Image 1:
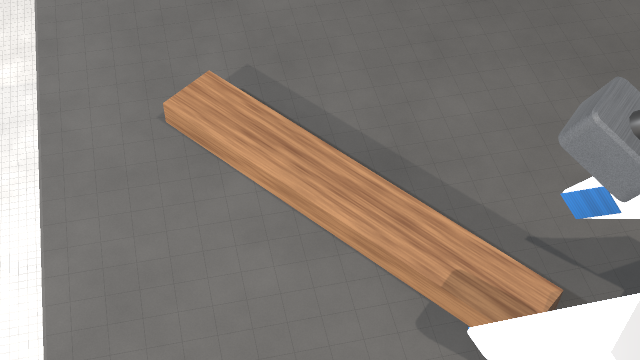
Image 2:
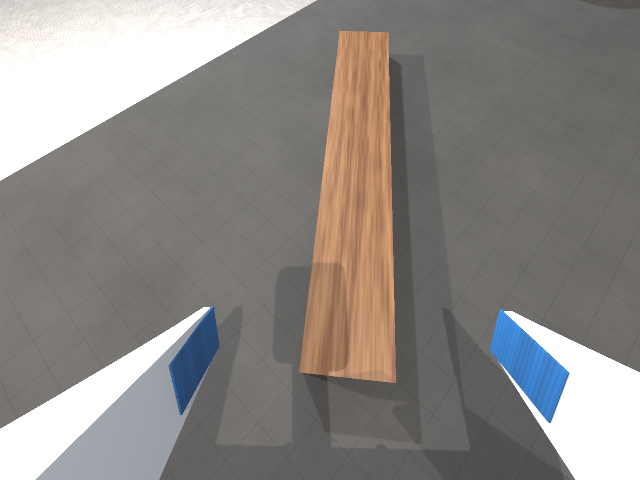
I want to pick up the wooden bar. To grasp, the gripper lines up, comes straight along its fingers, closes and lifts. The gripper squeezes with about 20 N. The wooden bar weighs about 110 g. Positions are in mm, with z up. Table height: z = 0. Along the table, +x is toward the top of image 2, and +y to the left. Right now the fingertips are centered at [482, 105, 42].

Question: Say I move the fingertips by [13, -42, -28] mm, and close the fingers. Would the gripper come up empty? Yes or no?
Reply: Yes

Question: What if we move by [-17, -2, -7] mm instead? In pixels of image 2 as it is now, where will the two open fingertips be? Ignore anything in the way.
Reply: [221, 377] and [501, 382]

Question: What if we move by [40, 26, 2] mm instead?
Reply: [169, 227] and [405, 228]

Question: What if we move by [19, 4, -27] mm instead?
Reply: [235, 293] and [442, 295]

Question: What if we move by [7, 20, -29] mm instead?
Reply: [200, 319] and [411, 322]

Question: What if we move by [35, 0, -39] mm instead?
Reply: [253, 271] and [435, 272]
